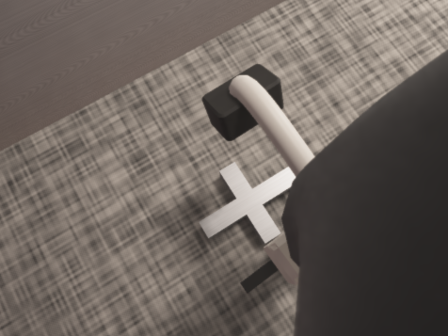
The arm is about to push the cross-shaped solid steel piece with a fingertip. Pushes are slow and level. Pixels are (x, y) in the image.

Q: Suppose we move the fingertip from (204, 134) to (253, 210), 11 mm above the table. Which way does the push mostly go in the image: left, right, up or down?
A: down

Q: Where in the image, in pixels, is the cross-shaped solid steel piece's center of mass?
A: (248, 203)

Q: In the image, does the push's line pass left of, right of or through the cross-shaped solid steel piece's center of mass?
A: Through it

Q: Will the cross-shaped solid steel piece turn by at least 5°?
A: No
